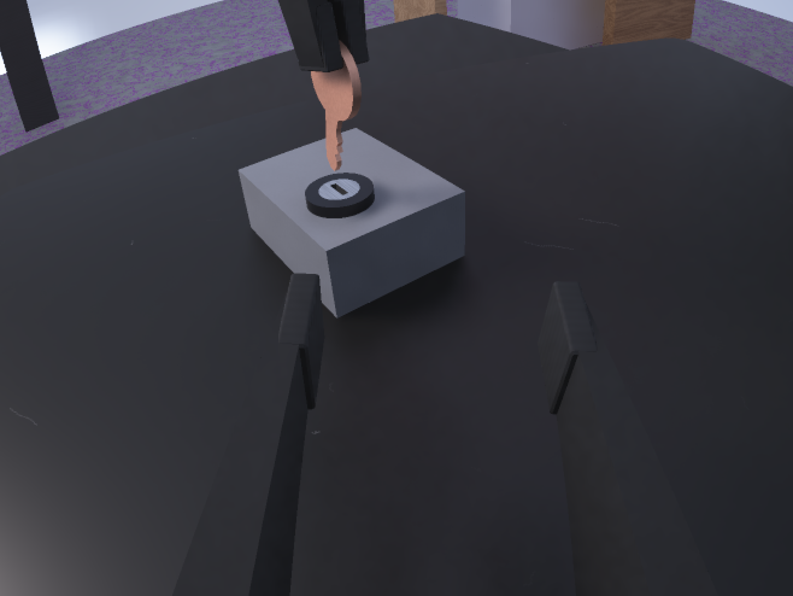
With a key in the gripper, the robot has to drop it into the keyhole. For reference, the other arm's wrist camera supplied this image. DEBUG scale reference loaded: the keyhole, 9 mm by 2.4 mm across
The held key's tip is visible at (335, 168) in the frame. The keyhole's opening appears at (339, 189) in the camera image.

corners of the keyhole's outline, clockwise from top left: (329, 185), (335, 183), (348, 193), (342, 195)
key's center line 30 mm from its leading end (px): (334, 92)
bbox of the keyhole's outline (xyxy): [329, 183, 348, 195]
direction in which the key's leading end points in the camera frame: [-0.06, 0.66, 0.75]
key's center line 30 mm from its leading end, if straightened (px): (325, 86)
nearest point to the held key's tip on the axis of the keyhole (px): (336, 169)

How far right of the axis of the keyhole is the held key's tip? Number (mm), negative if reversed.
-0.4

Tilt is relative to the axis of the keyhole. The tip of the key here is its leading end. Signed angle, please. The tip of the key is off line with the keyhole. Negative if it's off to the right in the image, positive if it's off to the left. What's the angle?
5°

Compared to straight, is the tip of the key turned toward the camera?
No

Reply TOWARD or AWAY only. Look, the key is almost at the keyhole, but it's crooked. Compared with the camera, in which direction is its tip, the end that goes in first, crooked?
AWAY
